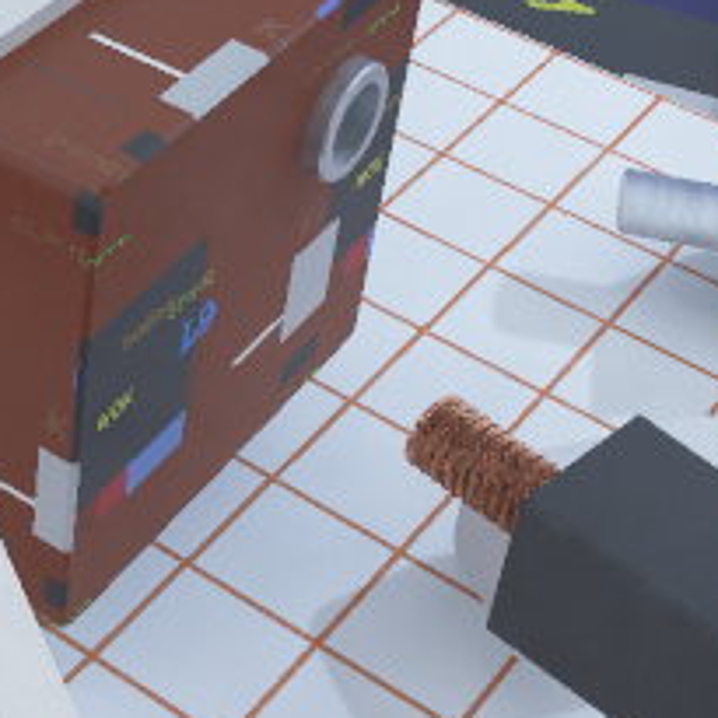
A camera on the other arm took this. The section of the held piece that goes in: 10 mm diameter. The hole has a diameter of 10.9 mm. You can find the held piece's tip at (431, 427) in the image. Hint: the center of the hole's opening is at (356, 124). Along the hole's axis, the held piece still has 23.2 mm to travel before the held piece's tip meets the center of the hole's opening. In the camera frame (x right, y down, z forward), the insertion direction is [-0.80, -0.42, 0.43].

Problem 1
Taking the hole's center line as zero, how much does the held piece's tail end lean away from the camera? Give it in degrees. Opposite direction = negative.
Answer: -9
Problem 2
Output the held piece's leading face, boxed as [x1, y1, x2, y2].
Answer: [403, 393, 458, 462]
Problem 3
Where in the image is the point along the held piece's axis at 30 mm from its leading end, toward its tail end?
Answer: (644, 580)
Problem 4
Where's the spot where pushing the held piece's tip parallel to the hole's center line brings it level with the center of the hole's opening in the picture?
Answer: (261, 341)
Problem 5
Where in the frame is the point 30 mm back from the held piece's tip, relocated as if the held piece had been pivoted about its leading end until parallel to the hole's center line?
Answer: (672, 551)
